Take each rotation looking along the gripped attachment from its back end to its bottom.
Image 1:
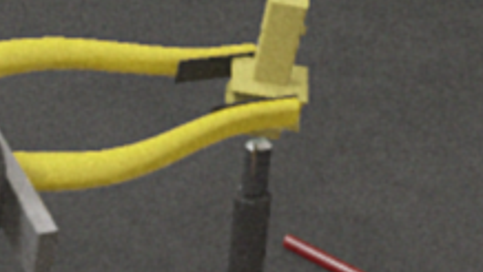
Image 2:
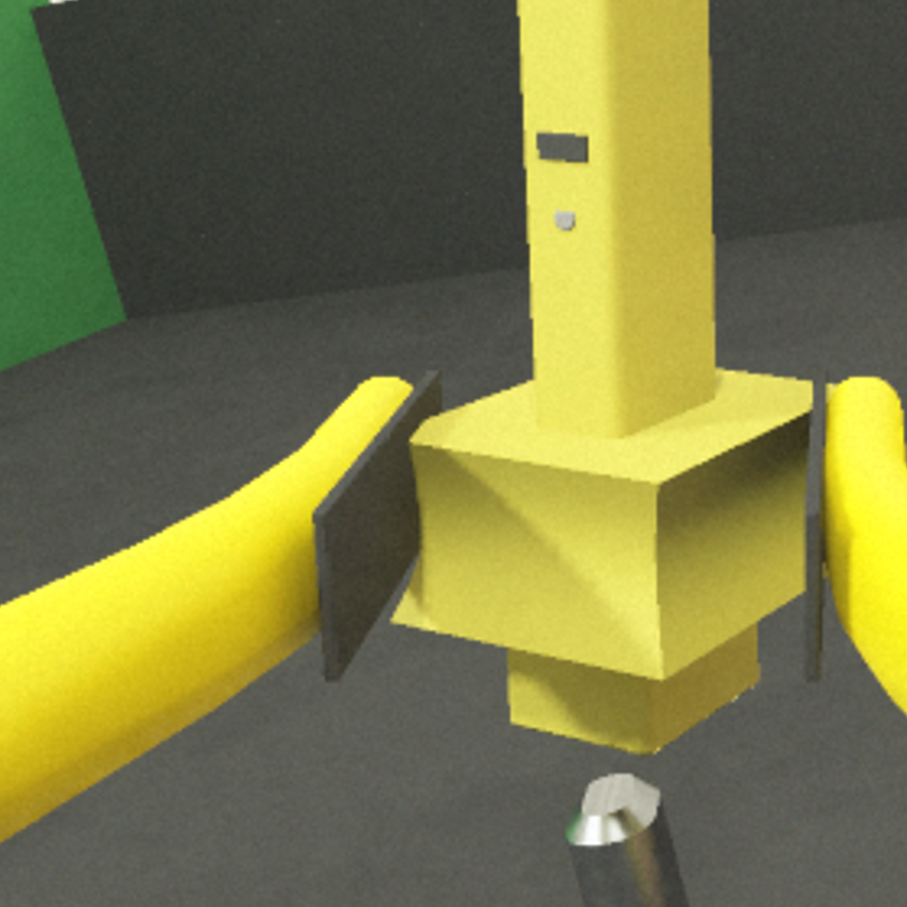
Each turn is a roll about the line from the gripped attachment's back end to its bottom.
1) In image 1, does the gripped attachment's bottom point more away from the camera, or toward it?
Away

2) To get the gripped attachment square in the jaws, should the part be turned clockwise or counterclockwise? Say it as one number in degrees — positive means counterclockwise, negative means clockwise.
28
